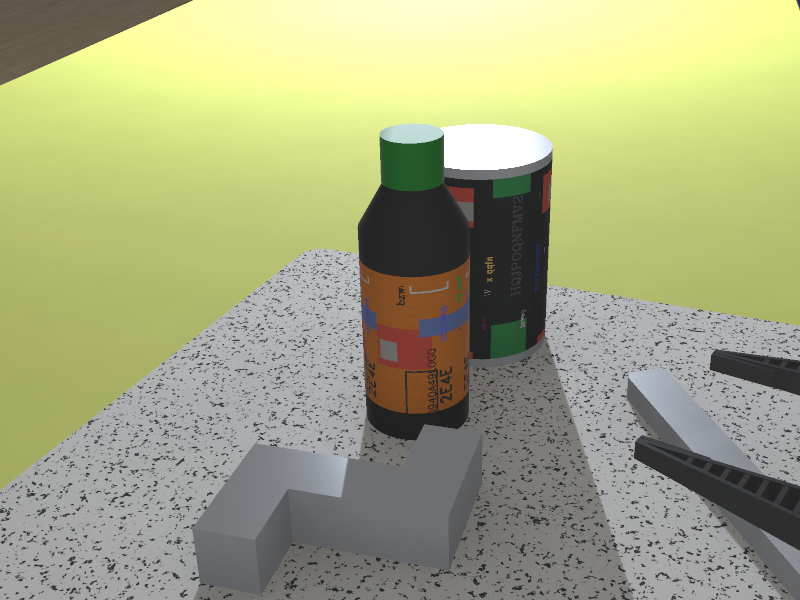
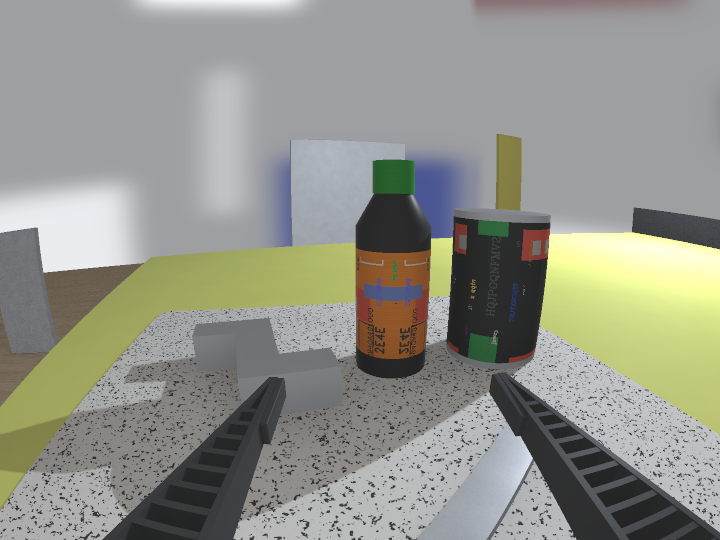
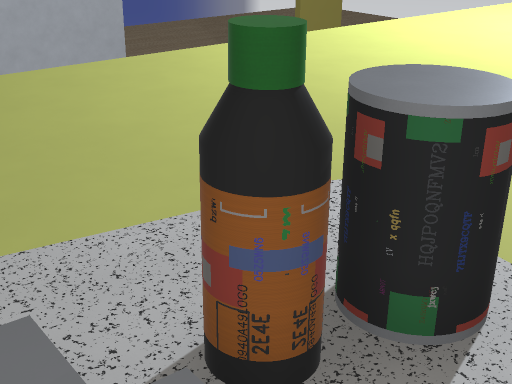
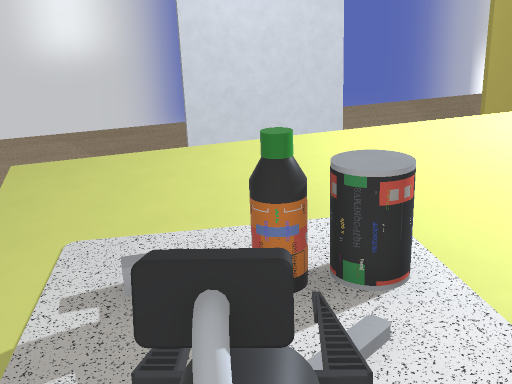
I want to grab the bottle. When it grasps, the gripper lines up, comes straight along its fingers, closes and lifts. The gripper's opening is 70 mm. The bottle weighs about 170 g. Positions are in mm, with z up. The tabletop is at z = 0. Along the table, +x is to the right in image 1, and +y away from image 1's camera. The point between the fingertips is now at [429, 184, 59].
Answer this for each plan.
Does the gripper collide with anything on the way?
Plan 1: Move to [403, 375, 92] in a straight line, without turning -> Yes.
